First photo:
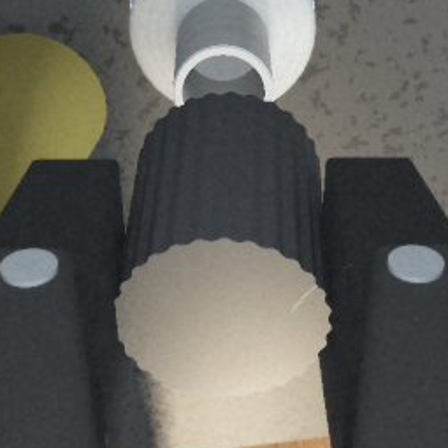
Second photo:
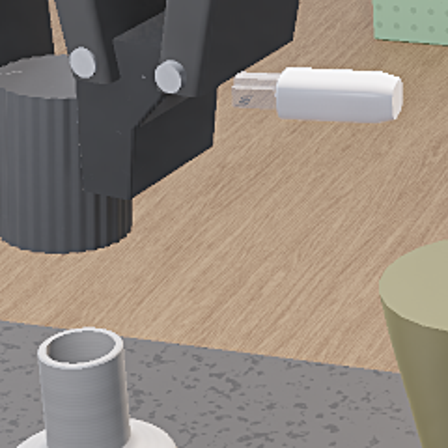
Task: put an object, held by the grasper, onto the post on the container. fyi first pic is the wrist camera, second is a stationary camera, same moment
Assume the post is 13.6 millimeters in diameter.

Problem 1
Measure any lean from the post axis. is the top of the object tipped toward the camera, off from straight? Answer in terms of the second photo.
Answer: no
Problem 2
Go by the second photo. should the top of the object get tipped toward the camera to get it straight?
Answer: yes
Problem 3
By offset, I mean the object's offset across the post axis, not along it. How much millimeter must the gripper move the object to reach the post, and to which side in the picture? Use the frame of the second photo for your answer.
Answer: 1 mm to the right
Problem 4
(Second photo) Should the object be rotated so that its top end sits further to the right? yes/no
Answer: no
